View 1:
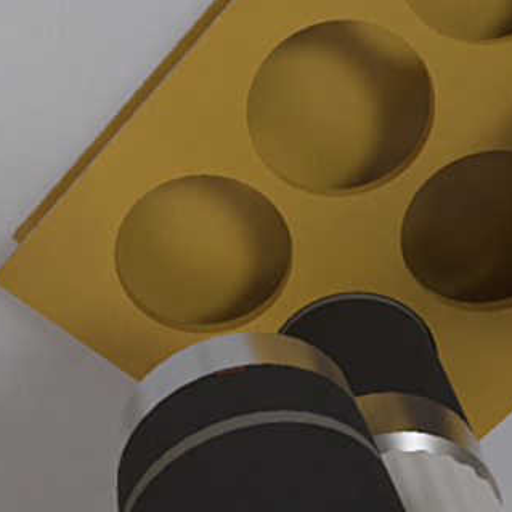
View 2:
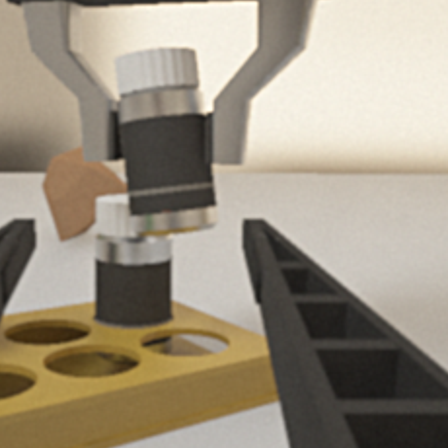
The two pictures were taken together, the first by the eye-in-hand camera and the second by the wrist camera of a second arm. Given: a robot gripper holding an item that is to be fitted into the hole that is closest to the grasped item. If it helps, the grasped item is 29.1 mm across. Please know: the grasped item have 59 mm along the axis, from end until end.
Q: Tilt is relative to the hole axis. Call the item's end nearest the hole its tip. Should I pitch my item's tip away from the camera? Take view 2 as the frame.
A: Yes.
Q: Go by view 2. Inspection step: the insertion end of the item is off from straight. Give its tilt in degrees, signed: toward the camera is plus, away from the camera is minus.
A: 5.7°
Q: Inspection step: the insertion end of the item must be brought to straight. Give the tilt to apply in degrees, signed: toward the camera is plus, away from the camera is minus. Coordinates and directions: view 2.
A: -5.7°
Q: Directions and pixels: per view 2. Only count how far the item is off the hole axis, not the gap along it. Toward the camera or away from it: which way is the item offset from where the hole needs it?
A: Away
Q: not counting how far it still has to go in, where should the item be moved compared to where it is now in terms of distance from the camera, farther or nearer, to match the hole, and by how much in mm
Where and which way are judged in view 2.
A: nearer, 0.8 mm
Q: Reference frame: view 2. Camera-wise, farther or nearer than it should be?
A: Farther
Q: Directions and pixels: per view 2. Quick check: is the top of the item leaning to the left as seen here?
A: Yes.
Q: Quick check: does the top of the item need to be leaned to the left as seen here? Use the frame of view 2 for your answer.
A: No.
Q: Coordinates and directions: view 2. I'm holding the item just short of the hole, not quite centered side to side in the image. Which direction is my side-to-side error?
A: Leftward.
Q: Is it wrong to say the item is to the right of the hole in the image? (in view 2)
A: Yes
